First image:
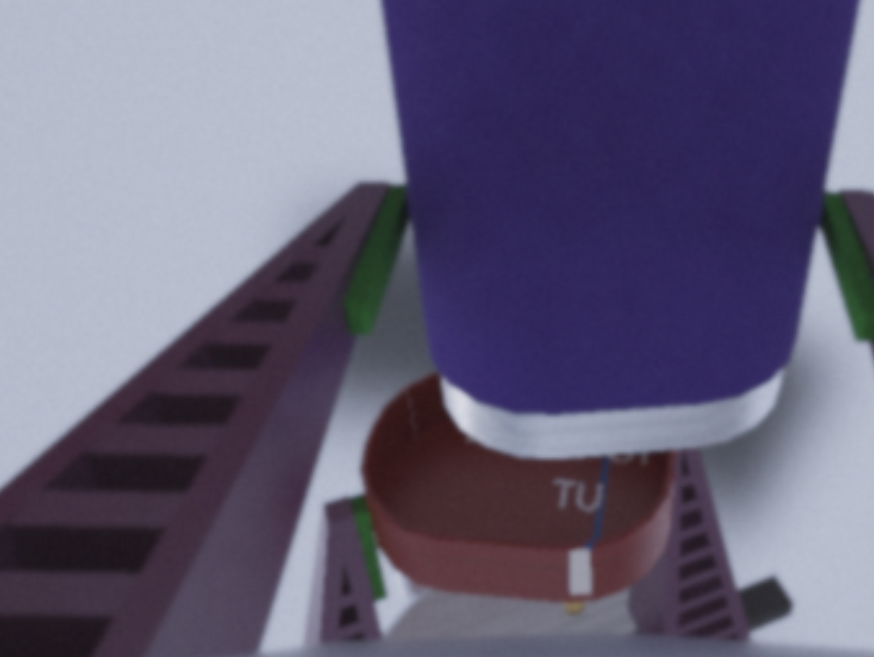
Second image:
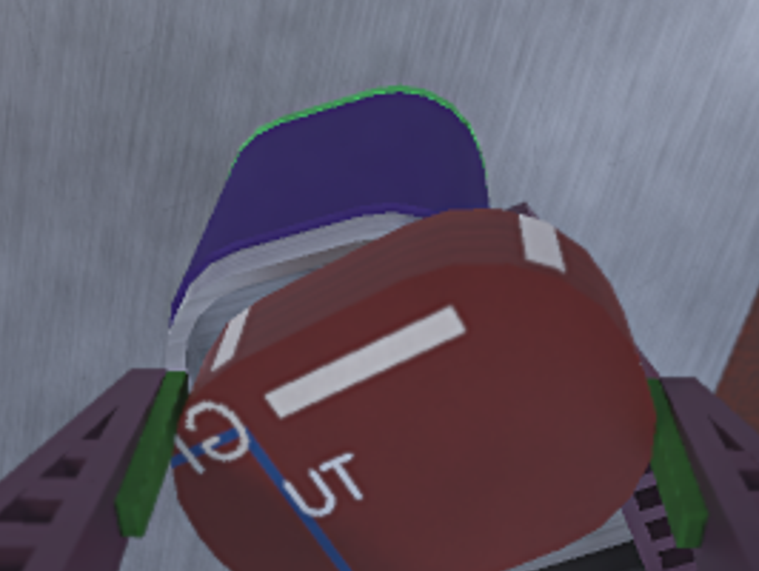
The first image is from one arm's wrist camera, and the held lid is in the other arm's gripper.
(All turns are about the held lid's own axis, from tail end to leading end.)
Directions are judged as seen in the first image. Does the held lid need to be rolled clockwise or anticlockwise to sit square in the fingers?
anticlockwise
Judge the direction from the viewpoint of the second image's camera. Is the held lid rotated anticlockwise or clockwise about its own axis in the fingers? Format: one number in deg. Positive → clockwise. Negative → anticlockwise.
-29.3
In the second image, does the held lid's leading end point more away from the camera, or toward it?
away
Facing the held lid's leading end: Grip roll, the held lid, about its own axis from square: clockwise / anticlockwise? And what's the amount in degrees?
29.3 degrees clockwise
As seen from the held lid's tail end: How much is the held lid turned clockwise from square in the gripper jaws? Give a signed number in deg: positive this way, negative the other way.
-29.3
